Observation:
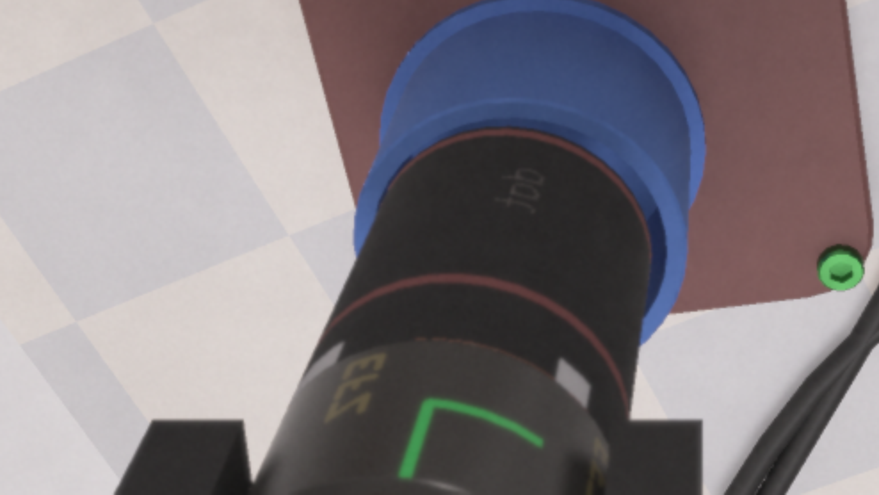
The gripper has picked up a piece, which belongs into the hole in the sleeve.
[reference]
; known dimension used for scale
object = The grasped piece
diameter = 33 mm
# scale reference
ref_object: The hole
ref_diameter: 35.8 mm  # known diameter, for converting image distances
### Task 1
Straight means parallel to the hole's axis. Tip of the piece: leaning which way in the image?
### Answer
Right
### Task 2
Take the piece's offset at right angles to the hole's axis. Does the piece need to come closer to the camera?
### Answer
No.
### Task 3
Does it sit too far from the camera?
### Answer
No.
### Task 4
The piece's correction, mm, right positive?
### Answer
0.7 mm
